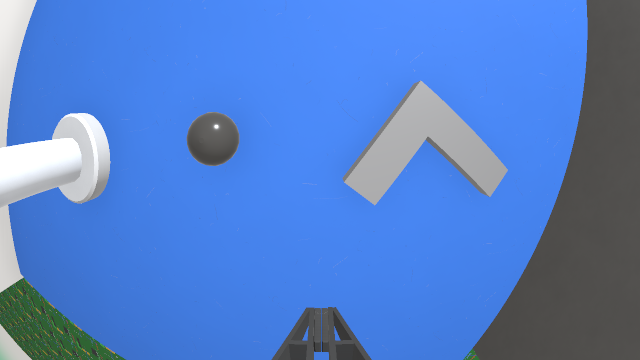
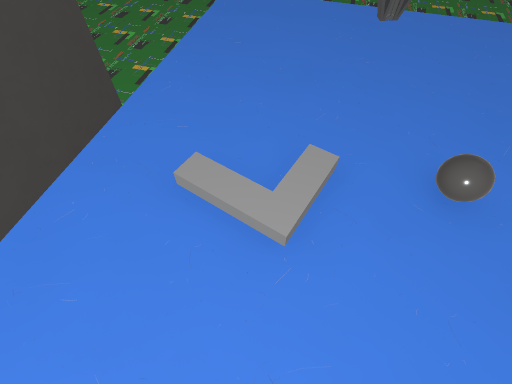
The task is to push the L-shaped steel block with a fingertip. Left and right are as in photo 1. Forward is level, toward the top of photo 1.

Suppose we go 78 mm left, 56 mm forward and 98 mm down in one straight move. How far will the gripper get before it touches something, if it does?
About 115 mm
